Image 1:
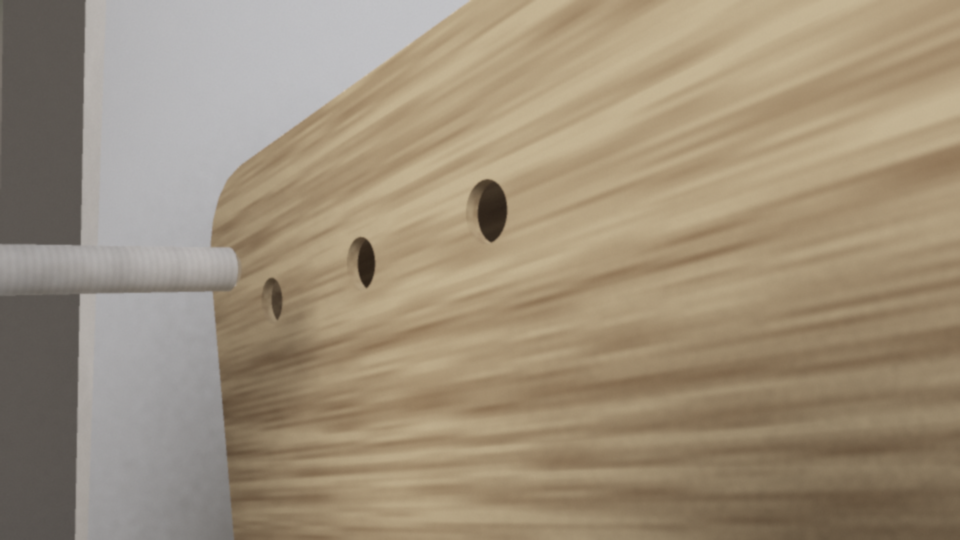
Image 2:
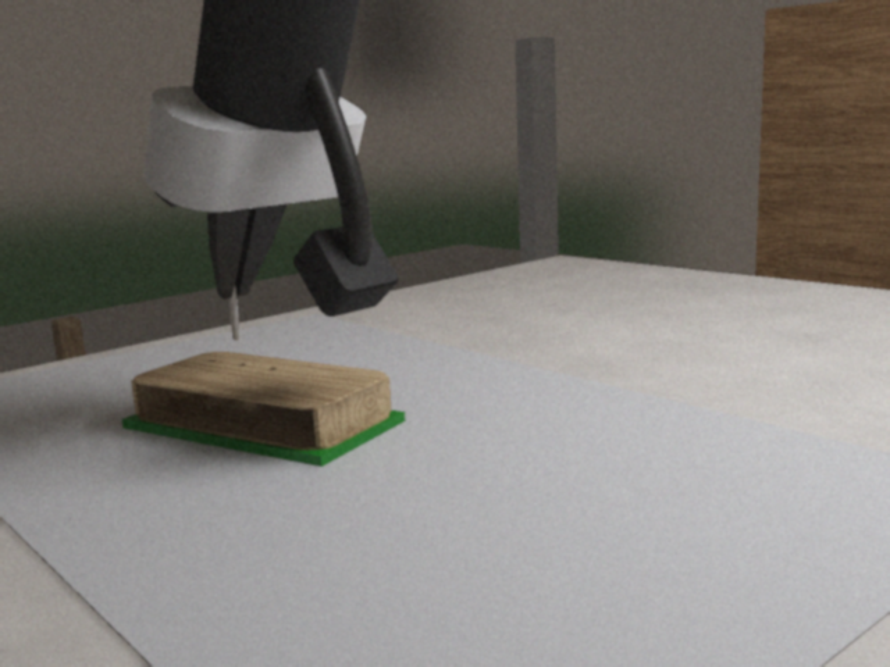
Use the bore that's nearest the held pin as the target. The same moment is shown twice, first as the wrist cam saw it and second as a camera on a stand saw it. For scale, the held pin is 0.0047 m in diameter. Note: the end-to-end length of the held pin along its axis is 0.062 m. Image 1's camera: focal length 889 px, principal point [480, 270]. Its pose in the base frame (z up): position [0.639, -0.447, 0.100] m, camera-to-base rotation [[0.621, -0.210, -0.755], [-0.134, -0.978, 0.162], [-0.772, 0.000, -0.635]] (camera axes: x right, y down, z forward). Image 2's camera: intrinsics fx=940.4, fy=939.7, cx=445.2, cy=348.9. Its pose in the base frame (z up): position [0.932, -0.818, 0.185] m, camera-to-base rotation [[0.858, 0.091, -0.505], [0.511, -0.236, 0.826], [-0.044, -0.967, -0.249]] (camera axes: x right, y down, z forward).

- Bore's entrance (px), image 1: [360, 263]
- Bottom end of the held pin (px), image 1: [235, 269]
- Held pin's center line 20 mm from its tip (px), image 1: [30, 269]
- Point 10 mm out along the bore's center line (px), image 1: [283, 263]
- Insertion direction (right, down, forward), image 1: [0.77, 0.00, 0.64]
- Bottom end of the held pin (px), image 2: [236, 339]
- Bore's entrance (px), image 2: [240, 365]
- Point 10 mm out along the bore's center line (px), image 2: [238, 348]
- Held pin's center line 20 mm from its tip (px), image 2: [233, 305]
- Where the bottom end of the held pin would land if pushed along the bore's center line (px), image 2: [239, 365]
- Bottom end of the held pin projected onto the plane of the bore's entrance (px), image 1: [359, 269]
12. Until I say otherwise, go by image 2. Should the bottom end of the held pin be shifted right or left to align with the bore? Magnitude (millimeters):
Right, 0.7 mm
